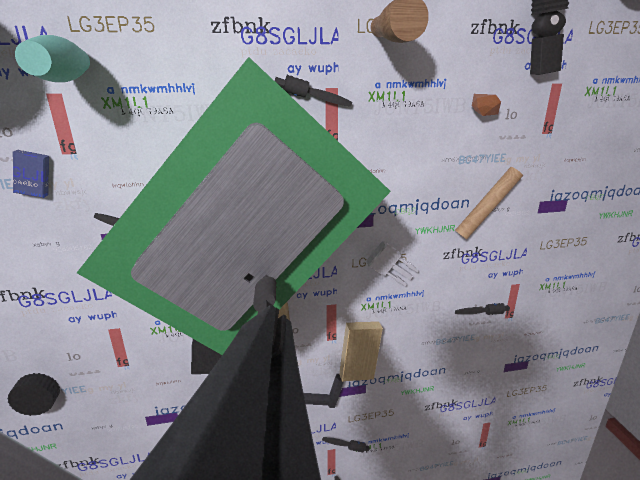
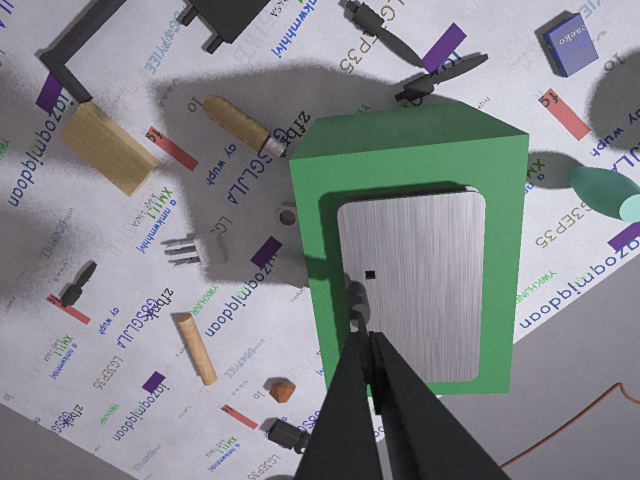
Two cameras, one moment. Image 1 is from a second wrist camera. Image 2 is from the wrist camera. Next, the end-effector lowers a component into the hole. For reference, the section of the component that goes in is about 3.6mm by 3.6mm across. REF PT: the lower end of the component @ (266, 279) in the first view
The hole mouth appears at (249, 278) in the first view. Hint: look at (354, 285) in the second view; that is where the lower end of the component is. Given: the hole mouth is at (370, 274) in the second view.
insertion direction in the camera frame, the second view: [0.09, -0.41, 0.91]
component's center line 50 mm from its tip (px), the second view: (368, 375)
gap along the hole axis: 0 mm
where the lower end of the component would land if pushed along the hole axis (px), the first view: (266, 278)
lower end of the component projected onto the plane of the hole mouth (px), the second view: (354, 285)
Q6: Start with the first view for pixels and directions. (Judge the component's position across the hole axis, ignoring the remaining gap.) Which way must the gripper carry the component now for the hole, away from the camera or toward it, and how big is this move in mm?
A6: Toward the camera, 1 mm.
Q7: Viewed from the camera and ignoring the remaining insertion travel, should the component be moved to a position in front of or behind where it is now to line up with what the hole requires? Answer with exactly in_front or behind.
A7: in_front
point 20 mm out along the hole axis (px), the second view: (371, 304)
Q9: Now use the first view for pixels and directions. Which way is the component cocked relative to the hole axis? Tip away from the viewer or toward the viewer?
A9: away
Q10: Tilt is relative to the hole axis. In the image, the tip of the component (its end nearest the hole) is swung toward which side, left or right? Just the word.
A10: right
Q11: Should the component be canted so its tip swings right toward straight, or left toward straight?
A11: Left
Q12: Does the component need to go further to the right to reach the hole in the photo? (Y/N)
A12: N
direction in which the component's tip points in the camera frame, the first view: [-0.09, -0.35, 0.93]
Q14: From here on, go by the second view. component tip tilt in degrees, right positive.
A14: -5.1
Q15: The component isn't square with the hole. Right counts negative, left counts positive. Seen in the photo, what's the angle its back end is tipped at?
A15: -5.1°
